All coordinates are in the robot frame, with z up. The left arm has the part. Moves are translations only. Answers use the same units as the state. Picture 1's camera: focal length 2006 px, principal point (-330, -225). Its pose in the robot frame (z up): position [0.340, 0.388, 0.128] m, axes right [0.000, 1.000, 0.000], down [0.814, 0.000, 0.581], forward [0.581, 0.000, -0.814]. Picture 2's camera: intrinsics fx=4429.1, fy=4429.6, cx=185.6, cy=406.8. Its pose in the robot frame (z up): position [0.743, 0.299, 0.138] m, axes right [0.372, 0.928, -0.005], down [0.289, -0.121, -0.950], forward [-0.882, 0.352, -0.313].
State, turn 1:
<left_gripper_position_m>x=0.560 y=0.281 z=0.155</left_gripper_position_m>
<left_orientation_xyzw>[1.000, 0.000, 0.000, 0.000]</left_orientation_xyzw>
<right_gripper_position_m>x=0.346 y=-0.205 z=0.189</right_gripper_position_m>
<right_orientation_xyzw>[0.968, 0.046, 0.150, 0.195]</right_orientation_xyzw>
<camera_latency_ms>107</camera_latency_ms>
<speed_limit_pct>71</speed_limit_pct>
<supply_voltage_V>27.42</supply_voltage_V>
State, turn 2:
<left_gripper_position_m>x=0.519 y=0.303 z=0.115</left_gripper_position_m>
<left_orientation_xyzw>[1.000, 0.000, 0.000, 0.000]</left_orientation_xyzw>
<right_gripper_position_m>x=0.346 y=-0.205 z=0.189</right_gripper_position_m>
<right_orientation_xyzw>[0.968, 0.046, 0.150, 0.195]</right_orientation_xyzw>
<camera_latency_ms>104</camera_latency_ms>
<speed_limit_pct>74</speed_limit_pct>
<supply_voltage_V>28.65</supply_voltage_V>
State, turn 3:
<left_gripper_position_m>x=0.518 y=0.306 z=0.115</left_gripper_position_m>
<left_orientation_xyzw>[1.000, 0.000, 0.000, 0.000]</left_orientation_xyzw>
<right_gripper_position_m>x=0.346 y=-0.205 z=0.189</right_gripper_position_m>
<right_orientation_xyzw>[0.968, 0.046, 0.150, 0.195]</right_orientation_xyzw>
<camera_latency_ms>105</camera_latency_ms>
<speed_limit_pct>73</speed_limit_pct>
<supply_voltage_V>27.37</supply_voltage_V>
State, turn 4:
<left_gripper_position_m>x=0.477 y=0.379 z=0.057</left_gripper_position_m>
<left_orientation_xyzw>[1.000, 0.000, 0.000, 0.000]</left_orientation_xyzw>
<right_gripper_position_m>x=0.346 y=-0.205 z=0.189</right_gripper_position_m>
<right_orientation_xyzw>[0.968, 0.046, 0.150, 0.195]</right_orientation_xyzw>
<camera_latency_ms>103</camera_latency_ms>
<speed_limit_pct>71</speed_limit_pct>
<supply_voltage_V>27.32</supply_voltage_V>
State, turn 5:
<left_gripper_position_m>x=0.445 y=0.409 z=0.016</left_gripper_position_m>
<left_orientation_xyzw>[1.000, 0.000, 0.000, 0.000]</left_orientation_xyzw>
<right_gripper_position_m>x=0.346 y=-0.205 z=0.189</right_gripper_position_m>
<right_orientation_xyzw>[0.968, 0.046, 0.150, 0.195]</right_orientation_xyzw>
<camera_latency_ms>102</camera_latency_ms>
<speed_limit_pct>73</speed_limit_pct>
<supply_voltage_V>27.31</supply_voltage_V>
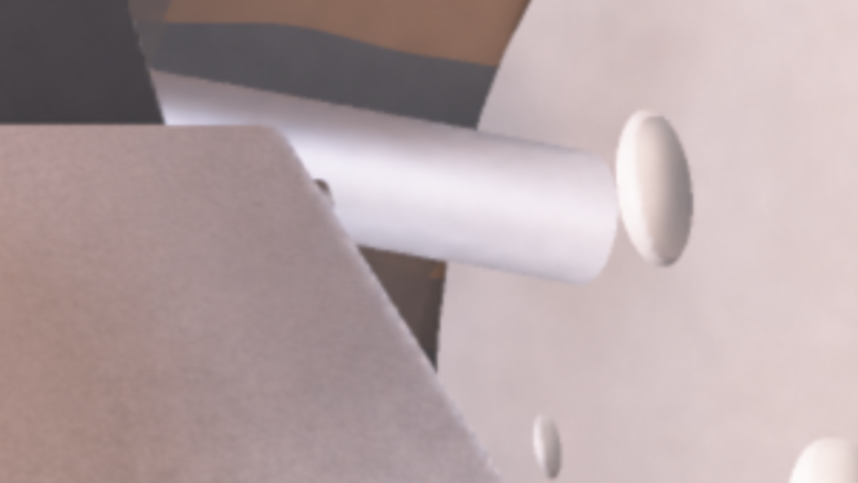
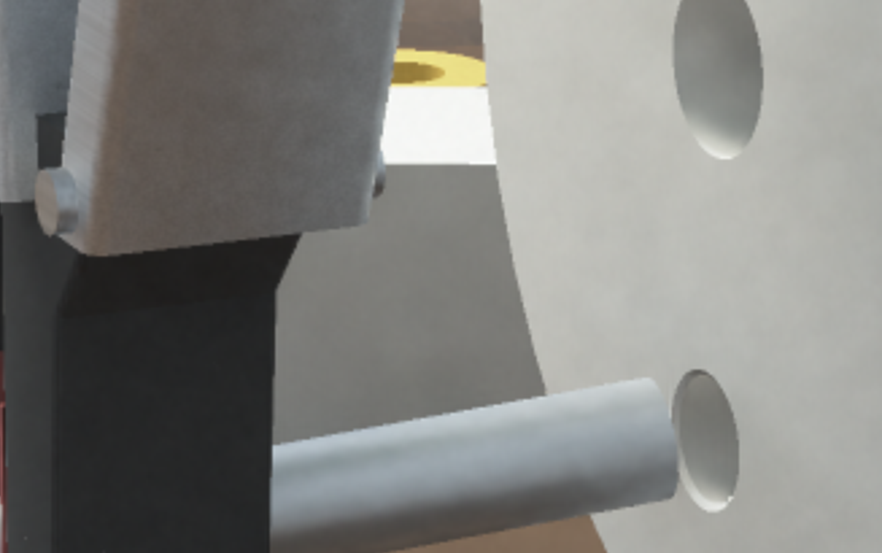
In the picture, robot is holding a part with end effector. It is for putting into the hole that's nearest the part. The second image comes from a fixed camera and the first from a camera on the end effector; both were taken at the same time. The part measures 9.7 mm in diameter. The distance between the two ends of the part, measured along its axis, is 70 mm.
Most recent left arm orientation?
[1.000, 0.000, 0.000, 0.000]

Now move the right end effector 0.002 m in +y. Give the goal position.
x=0.346 y=-0.203 z=0.189

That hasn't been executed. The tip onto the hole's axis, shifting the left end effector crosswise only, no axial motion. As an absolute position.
x=0.443 y=0.409 z=0.015

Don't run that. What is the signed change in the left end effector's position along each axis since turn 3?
x=-0.073 y=0.103 z=-0.099
